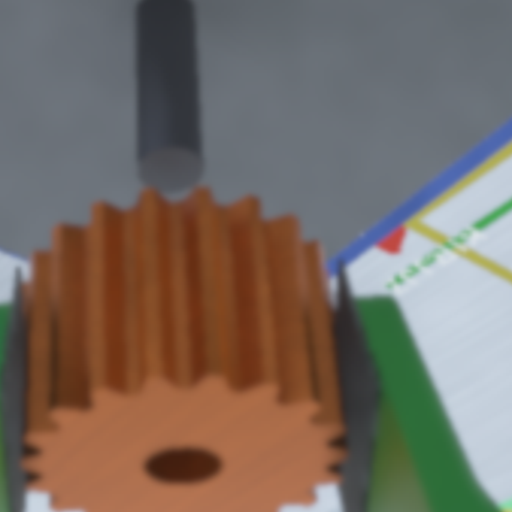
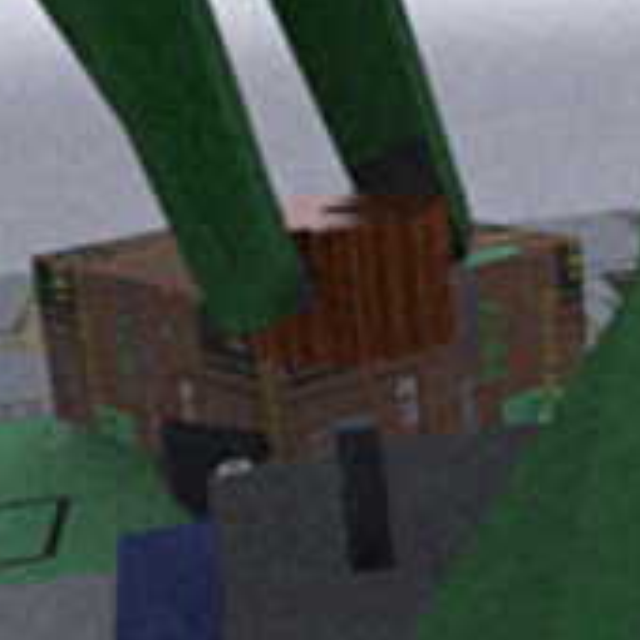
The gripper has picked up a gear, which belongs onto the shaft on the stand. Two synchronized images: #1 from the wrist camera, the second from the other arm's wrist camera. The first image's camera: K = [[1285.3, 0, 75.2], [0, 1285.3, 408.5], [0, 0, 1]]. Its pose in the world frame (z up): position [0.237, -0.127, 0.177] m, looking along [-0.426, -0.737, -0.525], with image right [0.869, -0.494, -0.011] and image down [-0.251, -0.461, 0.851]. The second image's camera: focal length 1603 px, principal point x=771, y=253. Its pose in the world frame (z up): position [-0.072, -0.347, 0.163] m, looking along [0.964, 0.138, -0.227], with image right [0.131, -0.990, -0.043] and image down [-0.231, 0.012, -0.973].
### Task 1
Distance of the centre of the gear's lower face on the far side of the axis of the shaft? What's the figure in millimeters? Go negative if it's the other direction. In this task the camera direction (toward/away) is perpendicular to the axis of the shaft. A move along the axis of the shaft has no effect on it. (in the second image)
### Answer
-2
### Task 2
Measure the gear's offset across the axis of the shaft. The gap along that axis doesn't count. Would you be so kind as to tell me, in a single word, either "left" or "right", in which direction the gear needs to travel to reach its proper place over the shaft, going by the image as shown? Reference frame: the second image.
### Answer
left
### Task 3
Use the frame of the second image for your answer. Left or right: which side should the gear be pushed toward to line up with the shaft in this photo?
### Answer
left
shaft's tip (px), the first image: x=170, y=170
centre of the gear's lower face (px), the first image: x=174, y=287
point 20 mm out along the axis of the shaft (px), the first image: x=175, y=305
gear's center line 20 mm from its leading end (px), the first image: x=181, y=436
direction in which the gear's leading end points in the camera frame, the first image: [0.00, -0.85, 0.52]
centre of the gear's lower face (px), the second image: x=357, y=339
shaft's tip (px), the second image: x=356, y=422
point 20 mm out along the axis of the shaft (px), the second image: x=345, y=315
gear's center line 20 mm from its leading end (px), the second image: x=346, y=229
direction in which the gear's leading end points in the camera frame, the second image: [0.04, 0.97, 0.22]
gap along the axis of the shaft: 16 mm
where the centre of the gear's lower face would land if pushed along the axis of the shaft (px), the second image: x=366, y=423
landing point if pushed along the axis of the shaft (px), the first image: x=171, y=183
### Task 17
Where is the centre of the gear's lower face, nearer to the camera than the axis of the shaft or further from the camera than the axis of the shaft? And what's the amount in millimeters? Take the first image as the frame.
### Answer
further, 2 mm
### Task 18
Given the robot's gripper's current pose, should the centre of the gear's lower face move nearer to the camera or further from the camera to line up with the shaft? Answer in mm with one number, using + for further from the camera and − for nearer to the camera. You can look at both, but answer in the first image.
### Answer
-2
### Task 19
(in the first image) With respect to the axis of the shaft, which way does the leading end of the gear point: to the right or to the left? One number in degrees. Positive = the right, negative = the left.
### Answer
0
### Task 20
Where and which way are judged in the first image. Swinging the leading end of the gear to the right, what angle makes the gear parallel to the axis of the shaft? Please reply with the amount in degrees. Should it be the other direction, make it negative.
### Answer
0
